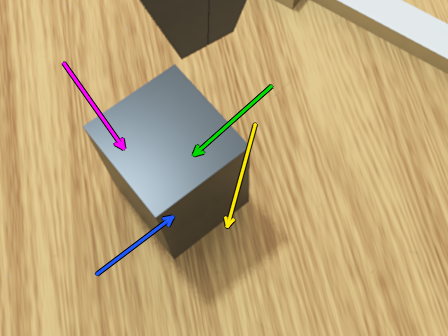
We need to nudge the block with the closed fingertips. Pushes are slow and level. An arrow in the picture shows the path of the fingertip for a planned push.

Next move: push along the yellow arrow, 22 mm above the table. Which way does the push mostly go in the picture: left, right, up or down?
down

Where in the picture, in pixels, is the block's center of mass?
(174, 167)

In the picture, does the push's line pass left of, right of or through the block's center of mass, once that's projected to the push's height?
Right of it

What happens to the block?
It slides, and turns clockwise by about 45° (seen from above).
